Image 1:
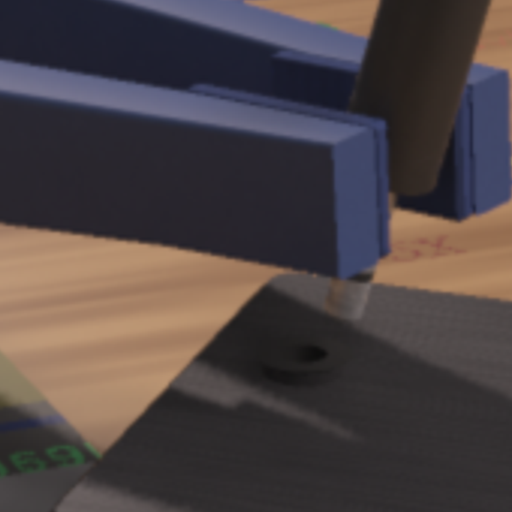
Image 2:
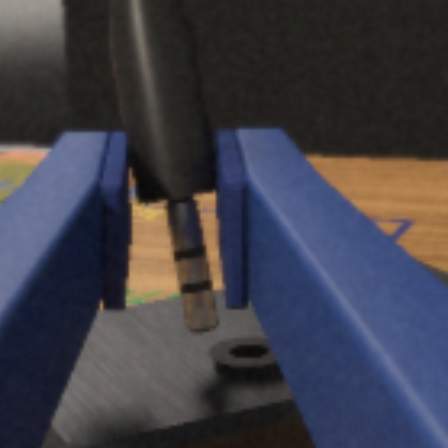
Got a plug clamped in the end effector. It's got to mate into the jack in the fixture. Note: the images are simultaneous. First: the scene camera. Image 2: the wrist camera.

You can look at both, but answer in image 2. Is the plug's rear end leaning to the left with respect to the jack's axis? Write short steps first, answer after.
Tip at (203, 331)
30 mm back along its center line: (153, 49)
If it were straight, that would be at (188, 44)
The difference has a component of 37.5 px to the left
At about 9.61 px/mm, that's 37.5 / 9.61 = 3.9 mm
Its rear end leans asin(3.9 / 30) = 7° that way, so its tip points to the right
Answer: Yes
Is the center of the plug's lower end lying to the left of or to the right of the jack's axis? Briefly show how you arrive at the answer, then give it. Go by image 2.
Tip at (203, 331), jack at (249, 351)
Gap along the axis ≈ 2.3 mm
Pushed straight in, it lands at (205, 352)
Its miss has a component of 44.1 px to the left
Scale that way ≈ 9.59 px/mm
Offset = 44.1 / 9.59 = 4.6 mm
Answer: Left
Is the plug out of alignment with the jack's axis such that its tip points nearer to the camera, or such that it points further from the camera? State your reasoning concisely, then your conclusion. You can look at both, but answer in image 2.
If it were straight, the plug would be seen about 71° from end-on
It's seen about 83° from end-on
Its rear end leans 83 - 71 = 12° further from the camera, so its tip points nearer to the camera
Answer: Nearer
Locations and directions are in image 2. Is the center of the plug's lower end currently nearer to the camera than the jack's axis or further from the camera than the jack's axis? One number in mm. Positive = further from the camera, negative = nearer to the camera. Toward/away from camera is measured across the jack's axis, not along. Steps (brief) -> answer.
Image 2: tip at (203, 331), jack at (249, 351)
Image 1: tip at (340, 316), jack at (303, 354)
Let g be the gap along the axis, d the offset away from image 2's camera, and s the offset to the right in image 2
s ≈ -4.6 mm
In image 2 it looks 2.2 mm out along the axis: 0.94 g + 0.34 d + 0.01 s = 2.2
In image 1 it looks 3.2 mm across the axis (right is positive): 0.75 d - 0.67 s = 3.2
Solving: g = 2.3 mm, d = 0.2 mm
Answer: 0.2
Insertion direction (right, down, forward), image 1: [0.00, 0.87, 0.50]
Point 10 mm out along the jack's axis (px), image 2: (244, 258)
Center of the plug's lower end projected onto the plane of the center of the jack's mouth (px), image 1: (340, 340)
